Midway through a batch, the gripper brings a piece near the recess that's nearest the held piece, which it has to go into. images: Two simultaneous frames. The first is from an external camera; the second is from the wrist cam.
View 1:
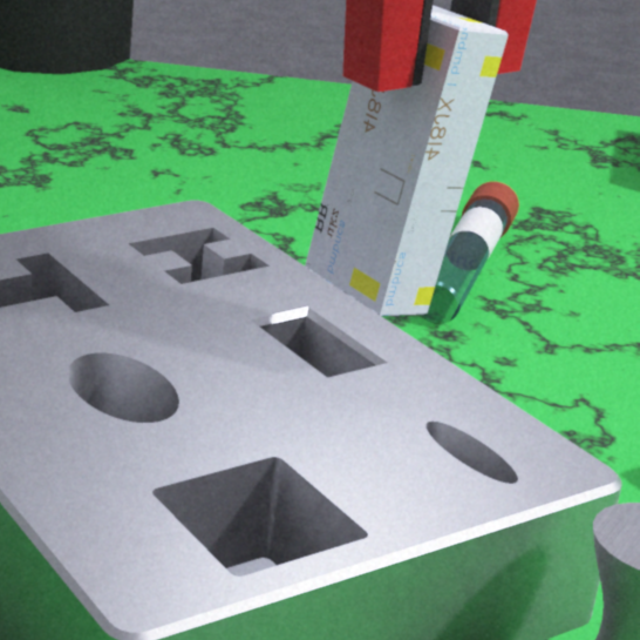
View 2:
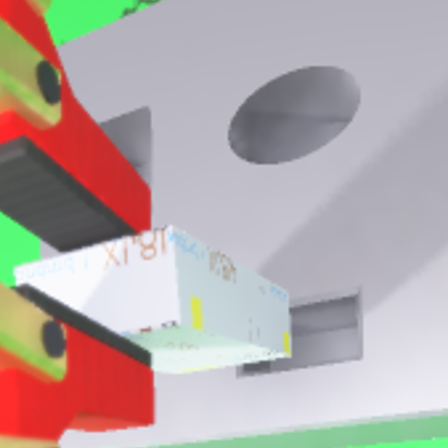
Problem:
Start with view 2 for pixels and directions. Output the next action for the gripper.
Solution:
Tilt the piece's tail end 10° up in the image, pivoting on its tip. Shift the piece 10.1 mm right and 3.3 mm up in the image. Then push it straight in.
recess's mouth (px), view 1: x=317, y=340
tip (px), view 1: x=363, y=290
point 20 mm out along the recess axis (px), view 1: x=326, y=262
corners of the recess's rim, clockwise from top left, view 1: x=258, y=321, x=306, y=310, x=379, y=361, x=328, y=373
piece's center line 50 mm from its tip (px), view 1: x=423, y=73
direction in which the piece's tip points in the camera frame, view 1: [-0.18, 0.92, 0.34]
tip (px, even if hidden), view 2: x=231, y=334
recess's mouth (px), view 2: x=296, y=333
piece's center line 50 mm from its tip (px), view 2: x=130, y=305
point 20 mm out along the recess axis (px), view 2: x=271, y=308
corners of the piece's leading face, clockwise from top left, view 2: x=175, y=317, x=286, y=294, x=290, y=353, x=180, y=371
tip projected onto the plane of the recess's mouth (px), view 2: x=254, y=353
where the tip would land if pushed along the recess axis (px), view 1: x=355, y=357
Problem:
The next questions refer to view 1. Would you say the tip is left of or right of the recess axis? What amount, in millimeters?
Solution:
right, 8.9 mm
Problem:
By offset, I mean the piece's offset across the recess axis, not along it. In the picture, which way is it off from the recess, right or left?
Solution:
right
